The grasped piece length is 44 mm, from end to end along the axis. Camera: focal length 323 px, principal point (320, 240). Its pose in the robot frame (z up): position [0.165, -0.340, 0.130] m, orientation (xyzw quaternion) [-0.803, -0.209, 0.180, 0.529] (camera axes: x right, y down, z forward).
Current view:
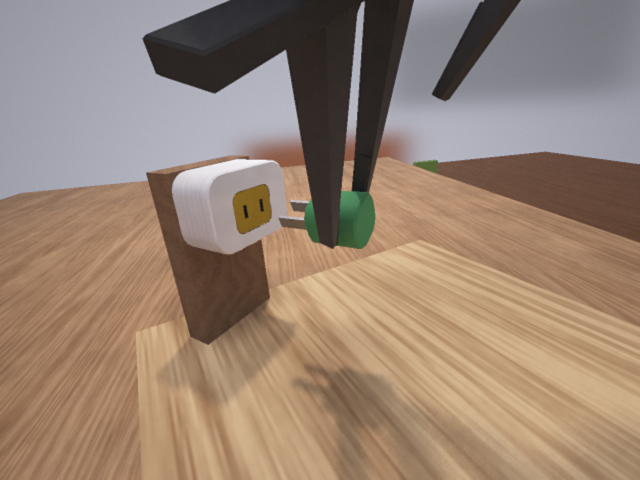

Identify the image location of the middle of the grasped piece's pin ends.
(286, 213)
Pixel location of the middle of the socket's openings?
(253, 208)
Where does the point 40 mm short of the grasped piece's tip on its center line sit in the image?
(358, 220)
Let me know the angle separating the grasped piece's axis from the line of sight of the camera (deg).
56°
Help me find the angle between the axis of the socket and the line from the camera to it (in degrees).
47°
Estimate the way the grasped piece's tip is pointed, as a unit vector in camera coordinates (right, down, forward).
[-0.88, -0.12, 0.46]
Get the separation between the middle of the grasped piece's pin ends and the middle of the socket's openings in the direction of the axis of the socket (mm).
22.3 mm
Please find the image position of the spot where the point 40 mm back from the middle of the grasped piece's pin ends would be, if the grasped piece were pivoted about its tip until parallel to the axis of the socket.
(356, 222)
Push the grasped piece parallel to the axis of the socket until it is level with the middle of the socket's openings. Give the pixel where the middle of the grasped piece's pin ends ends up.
(253, 209)
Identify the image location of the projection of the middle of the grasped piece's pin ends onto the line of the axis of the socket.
(286, 212)
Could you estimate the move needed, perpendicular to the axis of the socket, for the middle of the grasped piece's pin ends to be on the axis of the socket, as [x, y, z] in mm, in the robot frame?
[0.0, 0.0, 0.3]
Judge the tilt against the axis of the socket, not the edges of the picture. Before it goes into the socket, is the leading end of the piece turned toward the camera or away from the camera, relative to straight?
toward
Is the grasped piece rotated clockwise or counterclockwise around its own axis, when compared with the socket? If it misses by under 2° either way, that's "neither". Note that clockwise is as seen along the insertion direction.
counterclockwise
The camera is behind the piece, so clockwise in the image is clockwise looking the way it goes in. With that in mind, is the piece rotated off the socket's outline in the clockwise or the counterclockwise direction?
It's rotated off in the counterclockwise direction.
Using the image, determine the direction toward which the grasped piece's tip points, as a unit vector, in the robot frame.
[-1.00, -0.06, 0.00]
